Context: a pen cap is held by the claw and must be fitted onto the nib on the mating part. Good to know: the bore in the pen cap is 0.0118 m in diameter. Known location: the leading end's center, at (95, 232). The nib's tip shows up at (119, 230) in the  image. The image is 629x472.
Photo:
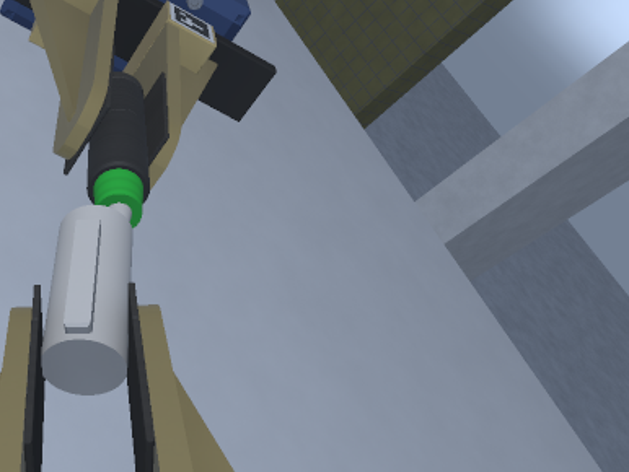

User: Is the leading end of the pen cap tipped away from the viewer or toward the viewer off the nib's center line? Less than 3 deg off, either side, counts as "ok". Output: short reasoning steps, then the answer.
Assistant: Leading end at (95, 232)
30 mm back along its center line: (85, 348)
If it were straight, that would be at (93, 337)
The difference has a component of 12.4 px away from the viewer
At about 4.34 px/mm, that's 12.4 / 4.34 = 2.9 mm
Its back end leans asin(2.9 / 30) = 6° that way, so its leading end points toward the viewer
So: toward
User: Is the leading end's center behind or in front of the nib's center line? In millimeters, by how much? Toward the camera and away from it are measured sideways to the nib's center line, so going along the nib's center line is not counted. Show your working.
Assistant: Leading end at (95, 232), nib at (119, 230)
Gap along the axis ≈ 0.9 mm
Pushed straight on, it lands at (96, 229)
Its miss has a component of 0.9 px toward the viewer
Scale that way ≈ 4.11 px/mm
Offset = 0.9 / 4.11 = 0.2 mm
So: in front, 0.2 mm
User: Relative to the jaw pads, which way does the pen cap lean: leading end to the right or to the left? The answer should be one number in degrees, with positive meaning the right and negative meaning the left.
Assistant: 5
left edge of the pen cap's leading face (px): (59, 231)
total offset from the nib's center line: 4.6 mm
